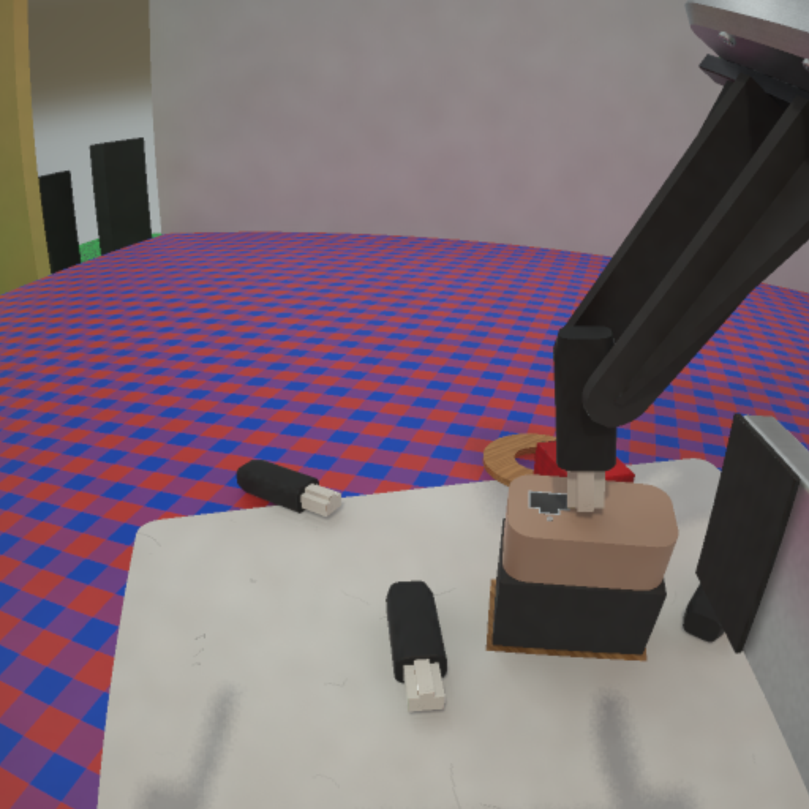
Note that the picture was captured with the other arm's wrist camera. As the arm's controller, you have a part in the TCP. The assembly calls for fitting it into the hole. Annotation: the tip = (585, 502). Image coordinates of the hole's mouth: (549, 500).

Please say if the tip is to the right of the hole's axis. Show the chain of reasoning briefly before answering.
Tip at (585, 502), hole at (549, 500)
Gap along the axis ≈ 3.3 mm
Pushed straight in, it lands at (584, 510)
Its miss has a component of 36.1 px to the right
Scale that way ≈ 3.12 px/mm
Offset = 36.1 / 3.12 = 11.6 mm
So: Yes
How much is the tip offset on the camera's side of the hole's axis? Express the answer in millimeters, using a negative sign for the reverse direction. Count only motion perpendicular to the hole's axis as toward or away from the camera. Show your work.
Tip at (585, 502), hole at (549, 500)
Gap along the axis ≈ 3.3 mm
Pushed straight in, it lands at (584, 510)
Its miss has a component of 2.8 px nearer to the camera
Scale that way ≈ 2.06 px/mm
Offset = 2.8 / 2.06 = 1.4 mm
So: 1.4
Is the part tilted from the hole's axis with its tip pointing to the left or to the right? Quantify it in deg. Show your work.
Tip at (585, 502)
50 mm back along its center line: (585, 351)
If it were straight, that would be at (612, 364)
The difference has a component of 28.6 px to the left
At about 3.64 px/mm, that's 28.6 / 3.64 = 7.9 mm
Its back end leans asin(7.9 / 50) = 9° that way, so its tip points to the right
So: Right, 9 deg
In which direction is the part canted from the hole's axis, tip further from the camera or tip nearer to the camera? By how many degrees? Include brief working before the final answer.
If it were straight, the part would be seen about 50° from end-on
It's seen about 57° from end-on
Its back end leans 57 - 50 = 7° further from the camera, so its tip points nearer to the camera
So: Nearer, 7 deg
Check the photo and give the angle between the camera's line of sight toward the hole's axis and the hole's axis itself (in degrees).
49 deg
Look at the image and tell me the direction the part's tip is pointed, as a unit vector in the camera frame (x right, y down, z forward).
[0.12, 0.83, 0.54]
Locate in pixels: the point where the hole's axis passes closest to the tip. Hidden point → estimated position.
(550, 493)
